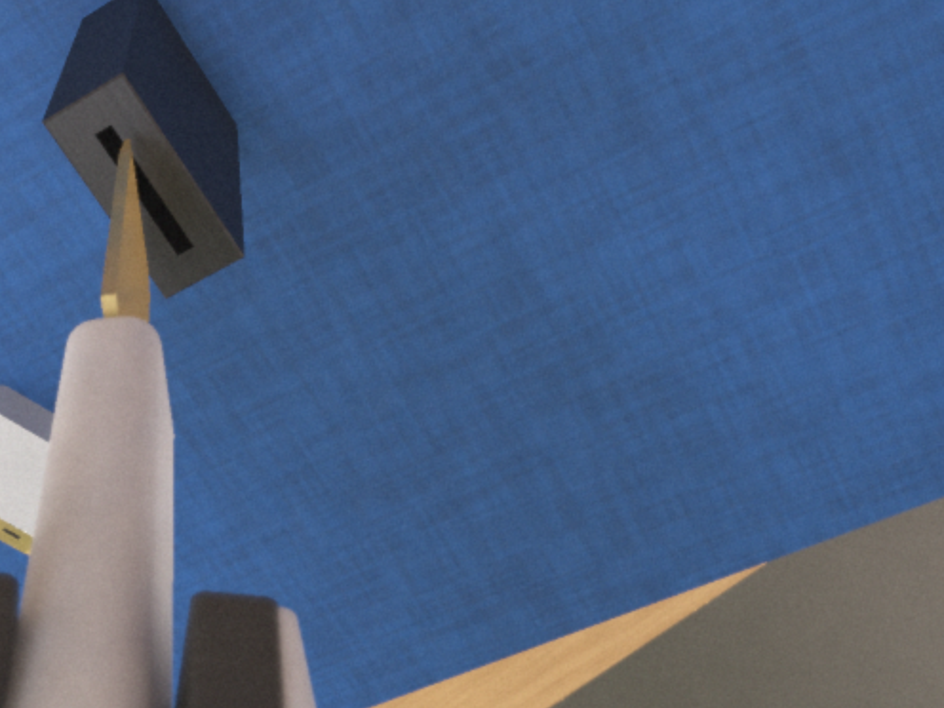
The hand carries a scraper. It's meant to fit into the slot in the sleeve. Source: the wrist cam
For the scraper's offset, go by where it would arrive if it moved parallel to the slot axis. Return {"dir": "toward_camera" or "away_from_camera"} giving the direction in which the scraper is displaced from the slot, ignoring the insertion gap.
{"dir": "away_from_camera"}
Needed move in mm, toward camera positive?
1 mm
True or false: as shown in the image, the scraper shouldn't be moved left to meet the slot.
True
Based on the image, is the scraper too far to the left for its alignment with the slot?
Yes
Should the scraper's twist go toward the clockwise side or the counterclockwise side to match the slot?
counterclockwise
